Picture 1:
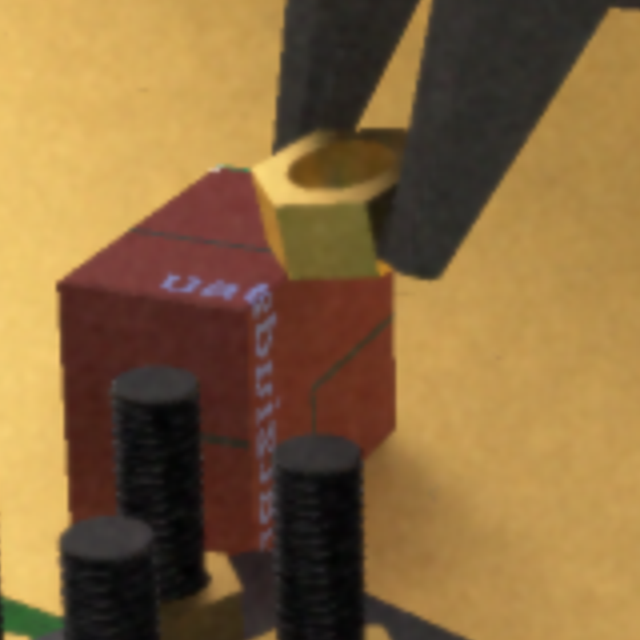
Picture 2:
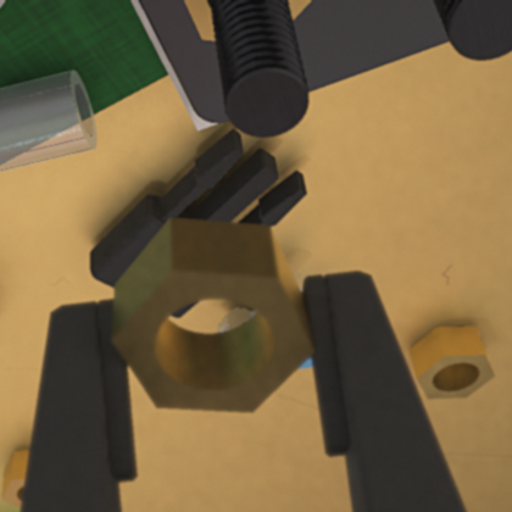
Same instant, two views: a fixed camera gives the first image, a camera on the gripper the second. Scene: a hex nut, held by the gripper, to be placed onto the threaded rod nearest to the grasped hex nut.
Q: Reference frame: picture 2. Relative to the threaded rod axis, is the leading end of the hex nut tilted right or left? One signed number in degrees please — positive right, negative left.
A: 0
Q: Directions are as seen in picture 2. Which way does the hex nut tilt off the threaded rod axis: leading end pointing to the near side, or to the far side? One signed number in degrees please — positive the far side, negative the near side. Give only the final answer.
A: 11
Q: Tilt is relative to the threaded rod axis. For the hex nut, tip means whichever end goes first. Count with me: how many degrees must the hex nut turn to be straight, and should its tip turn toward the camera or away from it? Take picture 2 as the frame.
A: 11 degrees, toward the camera.
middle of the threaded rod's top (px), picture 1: x=317, y=451
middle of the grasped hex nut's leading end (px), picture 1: x=355, y=241
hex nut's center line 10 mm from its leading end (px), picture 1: x=340, y=167
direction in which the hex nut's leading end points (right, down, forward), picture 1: [0.12, 0.84, 0.52]
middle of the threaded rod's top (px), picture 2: x=267, y=105
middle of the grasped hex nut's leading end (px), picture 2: x=210, y=290
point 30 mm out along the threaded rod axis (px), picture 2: x=297, y=264
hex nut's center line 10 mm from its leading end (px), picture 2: x=214, y=345
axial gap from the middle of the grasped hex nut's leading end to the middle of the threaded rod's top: 32 mm
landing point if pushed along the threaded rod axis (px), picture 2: x=192, y=117
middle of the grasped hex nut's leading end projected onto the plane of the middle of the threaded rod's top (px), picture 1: x=359, y=481
